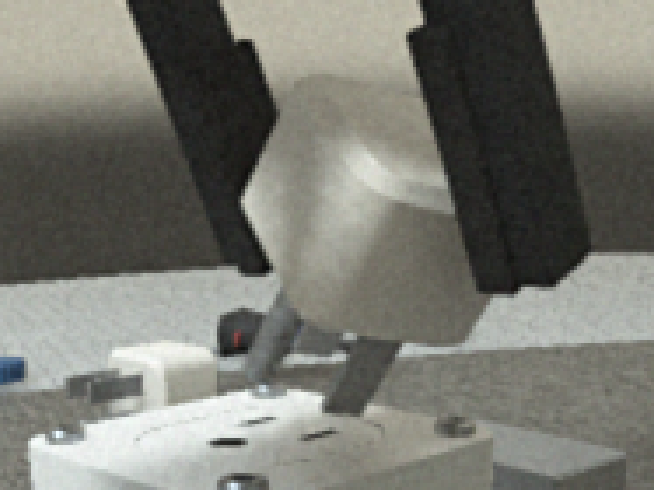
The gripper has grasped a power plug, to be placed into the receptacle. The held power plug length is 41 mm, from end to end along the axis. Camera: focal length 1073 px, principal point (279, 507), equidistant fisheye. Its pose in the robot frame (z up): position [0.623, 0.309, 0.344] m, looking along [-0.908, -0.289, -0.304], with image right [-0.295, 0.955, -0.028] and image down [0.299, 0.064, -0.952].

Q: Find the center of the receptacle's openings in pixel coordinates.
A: (260, 434)
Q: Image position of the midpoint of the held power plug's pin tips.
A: (293, 379)
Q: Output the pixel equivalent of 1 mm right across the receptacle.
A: 7.2
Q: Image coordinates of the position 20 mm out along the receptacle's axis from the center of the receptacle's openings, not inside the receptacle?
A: (255, 291)
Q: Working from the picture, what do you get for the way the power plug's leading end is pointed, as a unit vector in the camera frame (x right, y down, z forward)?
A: [-0.38, 0.67, 0.64]
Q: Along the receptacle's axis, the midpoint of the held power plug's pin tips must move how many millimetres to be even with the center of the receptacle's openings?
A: 7 mm
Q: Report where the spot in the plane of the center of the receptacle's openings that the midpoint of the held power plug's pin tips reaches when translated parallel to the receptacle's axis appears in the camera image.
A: (294, 426)
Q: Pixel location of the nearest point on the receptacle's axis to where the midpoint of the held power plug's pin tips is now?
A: (258, 385)
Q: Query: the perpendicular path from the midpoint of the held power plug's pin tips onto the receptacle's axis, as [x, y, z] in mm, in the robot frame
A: [5.3, -3.4, 0.0]
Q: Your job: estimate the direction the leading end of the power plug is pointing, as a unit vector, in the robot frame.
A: [-0.27, -0.50, -0.82]
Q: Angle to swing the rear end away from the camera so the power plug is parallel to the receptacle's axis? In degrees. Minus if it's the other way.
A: 27
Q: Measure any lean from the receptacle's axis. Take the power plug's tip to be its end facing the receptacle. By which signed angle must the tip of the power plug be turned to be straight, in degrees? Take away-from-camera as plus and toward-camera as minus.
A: -27°
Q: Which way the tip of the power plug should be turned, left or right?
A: It should be turned to the right.
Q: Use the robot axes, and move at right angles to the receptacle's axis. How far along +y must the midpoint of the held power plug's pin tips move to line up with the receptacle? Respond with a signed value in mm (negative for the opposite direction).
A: -3
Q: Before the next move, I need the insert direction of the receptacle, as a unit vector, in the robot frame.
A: [0.00, 0.00, -1.00]
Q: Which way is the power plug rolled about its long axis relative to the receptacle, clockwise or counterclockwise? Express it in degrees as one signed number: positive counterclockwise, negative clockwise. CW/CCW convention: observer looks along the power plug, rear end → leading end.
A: -19
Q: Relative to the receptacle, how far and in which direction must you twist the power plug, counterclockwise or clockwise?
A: Twist it 19° counterclockwise.
